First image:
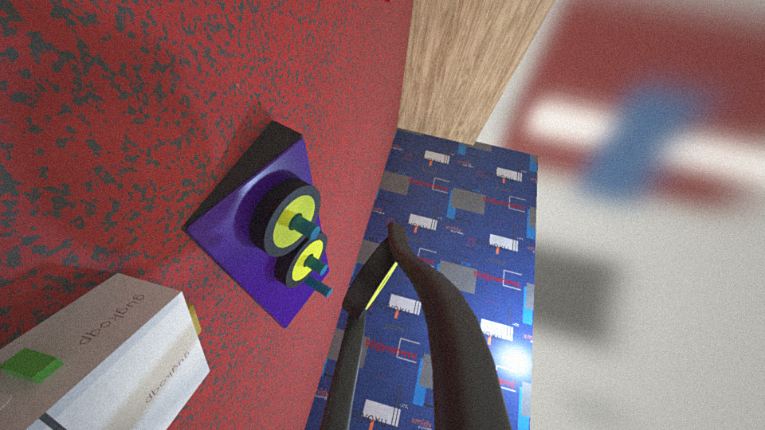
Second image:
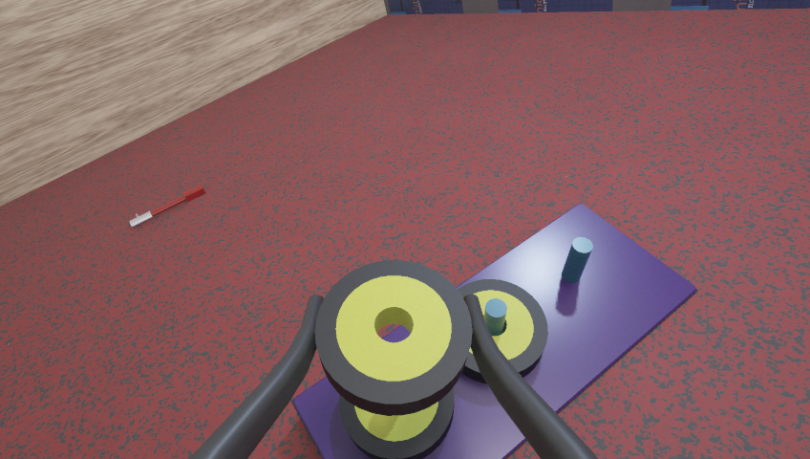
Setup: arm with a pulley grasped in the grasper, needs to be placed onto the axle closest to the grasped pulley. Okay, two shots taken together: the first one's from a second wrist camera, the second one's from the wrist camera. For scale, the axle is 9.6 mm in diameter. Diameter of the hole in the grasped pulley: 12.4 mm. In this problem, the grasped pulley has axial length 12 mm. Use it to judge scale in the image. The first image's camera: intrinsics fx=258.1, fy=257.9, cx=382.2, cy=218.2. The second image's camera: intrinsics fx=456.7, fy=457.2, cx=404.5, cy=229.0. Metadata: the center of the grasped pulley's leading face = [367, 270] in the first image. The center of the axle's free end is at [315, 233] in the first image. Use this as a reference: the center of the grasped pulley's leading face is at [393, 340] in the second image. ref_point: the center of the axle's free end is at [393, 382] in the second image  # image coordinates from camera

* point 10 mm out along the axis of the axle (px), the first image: [328, 241]
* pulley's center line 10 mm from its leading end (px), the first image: [381, 280]
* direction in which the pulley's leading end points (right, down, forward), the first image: [-0.82, -0.53, 0.19]
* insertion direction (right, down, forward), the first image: [-0.86, -0.46, 0.22]
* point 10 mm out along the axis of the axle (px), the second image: [390, 373]
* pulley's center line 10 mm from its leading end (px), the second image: [393, 326]
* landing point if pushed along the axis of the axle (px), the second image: [402, 382]
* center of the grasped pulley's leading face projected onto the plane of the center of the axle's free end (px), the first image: [313, 238]
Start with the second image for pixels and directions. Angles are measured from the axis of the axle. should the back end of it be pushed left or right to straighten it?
left
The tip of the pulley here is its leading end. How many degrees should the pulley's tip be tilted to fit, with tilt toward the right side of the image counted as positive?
5°
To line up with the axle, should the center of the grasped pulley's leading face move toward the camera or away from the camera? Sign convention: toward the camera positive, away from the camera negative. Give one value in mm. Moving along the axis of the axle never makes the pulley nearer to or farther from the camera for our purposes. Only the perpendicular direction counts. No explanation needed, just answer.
-1
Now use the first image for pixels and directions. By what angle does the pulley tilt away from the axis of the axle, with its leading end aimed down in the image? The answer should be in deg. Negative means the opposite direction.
-5
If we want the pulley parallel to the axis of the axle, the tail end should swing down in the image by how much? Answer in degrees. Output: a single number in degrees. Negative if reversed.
-5
